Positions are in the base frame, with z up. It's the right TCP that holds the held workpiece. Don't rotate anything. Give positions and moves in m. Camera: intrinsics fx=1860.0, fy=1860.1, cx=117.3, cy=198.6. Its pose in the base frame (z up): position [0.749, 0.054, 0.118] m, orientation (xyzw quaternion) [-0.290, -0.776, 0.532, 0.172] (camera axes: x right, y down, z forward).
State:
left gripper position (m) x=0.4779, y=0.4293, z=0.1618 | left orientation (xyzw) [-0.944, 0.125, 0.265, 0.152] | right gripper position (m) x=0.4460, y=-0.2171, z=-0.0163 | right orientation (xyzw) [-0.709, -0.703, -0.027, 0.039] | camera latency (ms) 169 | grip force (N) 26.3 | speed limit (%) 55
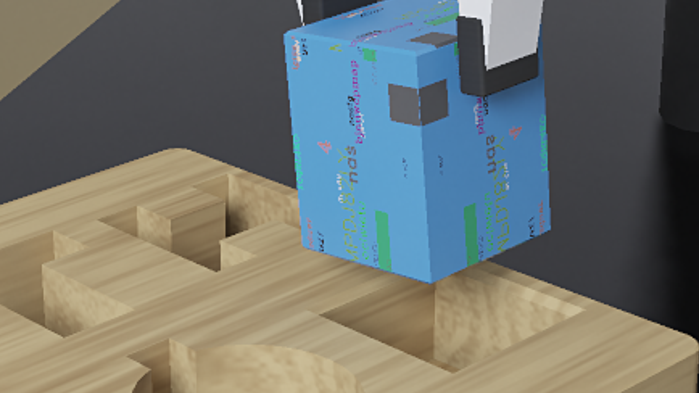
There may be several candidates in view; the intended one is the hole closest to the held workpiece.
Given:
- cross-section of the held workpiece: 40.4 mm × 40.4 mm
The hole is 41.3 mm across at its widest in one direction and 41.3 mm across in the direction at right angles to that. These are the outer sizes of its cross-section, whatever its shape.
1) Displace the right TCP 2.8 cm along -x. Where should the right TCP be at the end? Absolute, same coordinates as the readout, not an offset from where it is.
x=0.4180, y=-0.2171, z=-0.0163
